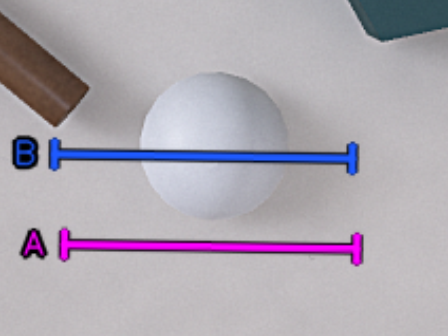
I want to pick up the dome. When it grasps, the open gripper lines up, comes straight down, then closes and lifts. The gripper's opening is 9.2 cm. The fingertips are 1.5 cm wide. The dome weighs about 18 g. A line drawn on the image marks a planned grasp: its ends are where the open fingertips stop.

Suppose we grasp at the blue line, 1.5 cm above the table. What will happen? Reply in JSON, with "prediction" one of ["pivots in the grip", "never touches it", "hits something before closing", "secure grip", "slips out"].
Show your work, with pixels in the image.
Open fingertips: (54, 154) and (352, 158)
Way in: clear.
The fingers overlap it by 0.9 cm from their tips.
They meet a corner or a slope.
That's too steep for friction to hold.
Answer: {"prediction": "slips out"}
